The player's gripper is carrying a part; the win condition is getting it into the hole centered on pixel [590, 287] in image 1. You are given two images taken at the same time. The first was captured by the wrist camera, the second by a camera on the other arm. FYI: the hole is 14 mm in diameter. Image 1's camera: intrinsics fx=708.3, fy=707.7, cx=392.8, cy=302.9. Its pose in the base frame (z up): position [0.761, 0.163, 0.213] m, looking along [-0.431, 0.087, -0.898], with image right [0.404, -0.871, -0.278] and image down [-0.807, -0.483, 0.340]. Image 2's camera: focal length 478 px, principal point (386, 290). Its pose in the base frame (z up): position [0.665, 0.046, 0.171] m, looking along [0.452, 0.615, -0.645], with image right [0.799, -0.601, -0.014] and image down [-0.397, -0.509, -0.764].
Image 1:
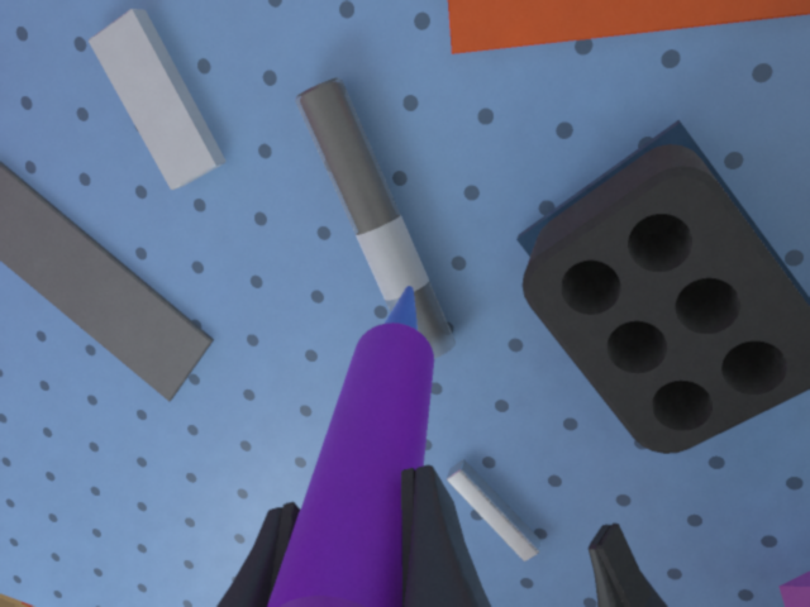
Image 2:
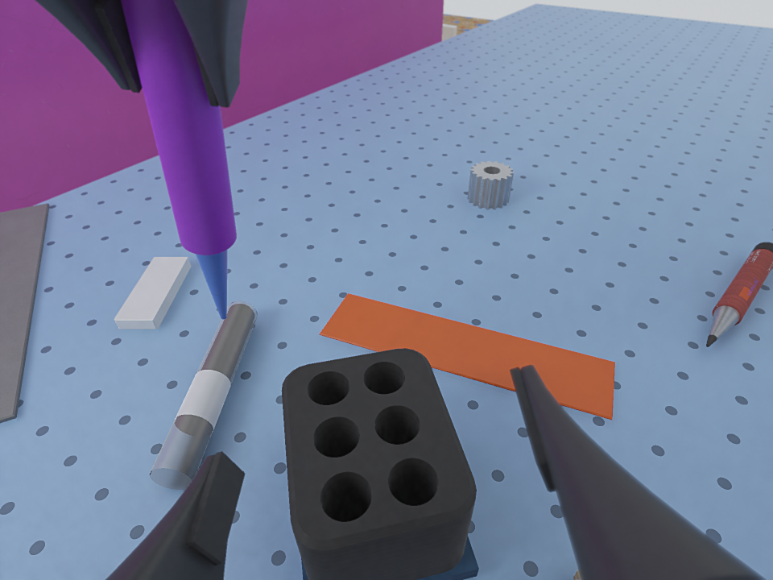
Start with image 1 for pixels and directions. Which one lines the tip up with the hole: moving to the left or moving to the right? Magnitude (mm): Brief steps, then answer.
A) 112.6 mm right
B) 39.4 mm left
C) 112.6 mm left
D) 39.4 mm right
Tip at (409, 289), hole at (590, 287)
Gap along the axis ≈ 13.9 mm
Pushed straight in, it lands at (423, 272)
Its miss has a component of 158.9 px to the left
Scale that way ≈ 4.03 px/mm
Offset = 158.9 / 4.03 = 39.4 mm
Answer: D

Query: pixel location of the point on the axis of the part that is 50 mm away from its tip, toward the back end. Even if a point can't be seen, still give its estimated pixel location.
(386, 394)

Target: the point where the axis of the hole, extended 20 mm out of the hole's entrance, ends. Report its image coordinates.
(587, 317)

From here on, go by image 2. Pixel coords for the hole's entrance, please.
(328, 387)

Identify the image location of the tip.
(223, 317)

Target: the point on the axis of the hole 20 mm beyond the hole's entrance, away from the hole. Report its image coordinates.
(322, 346)

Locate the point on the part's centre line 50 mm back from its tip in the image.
(201, 198)

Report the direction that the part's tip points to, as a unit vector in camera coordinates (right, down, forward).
[-0.13, 0.68, 0.72]

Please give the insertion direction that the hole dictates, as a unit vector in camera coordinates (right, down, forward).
[0.01, 0.76, 0.65]

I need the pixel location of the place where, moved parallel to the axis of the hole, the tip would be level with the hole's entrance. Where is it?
(232, 345)

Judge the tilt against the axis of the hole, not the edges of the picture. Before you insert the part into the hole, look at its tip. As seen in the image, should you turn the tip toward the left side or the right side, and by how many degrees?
The right side, 5 degrees

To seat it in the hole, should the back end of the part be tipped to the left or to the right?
left

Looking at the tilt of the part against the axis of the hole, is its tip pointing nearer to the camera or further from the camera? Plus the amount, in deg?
further, 9 deg

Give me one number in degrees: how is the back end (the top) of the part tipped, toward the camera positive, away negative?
+9°
